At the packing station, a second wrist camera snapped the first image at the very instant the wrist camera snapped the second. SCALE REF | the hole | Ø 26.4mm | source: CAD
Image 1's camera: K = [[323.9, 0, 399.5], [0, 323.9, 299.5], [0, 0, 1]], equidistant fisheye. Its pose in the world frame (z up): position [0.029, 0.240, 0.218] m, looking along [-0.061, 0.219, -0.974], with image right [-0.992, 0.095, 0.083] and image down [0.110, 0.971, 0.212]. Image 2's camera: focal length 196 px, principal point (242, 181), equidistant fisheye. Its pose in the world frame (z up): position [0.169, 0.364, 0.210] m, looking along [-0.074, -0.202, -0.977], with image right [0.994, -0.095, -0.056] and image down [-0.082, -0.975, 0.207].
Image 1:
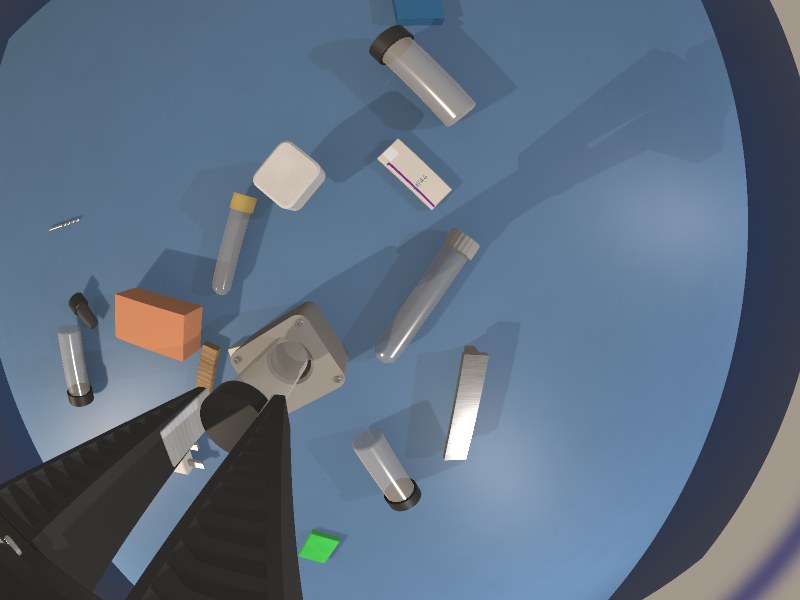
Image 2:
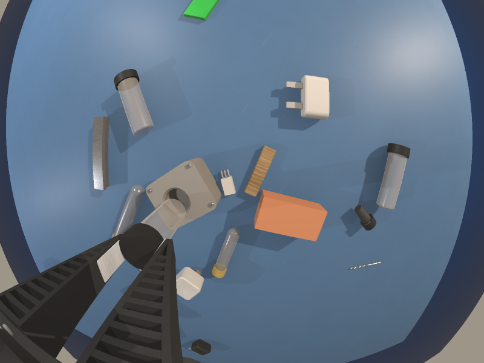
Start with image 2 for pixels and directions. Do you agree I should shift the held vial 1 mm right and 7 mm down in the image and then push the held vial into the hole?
Not yet. That move goes the wrong way. Tilt the held vial's back end 4.0° left, pivoting on its leading end. Shift the held vial 1 mm right and 7 mm up in the image. Then slide it straight in.
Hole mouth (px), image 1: (289, 362)
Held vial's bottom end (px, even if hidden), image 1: (287, 356)
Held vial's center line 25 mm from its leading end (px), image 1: (273, 374)
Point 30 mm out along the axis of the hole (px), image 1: (277, 384)
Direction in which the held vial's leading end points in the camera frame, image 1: [-0.01, -0.21, 0.98]
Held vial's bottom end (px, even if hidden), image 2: (173, 210)
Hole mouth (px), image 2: (176, 202)
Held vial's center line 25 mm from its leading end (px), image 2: (164, 220)
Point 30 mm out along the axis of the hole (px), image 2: (163, 213)
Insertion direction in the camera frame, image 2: [0.06, -0.21, 0.98]
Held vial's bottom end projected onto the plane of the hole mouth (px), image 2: (175, 208)
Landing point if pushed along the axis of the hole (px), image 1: (290, 352)
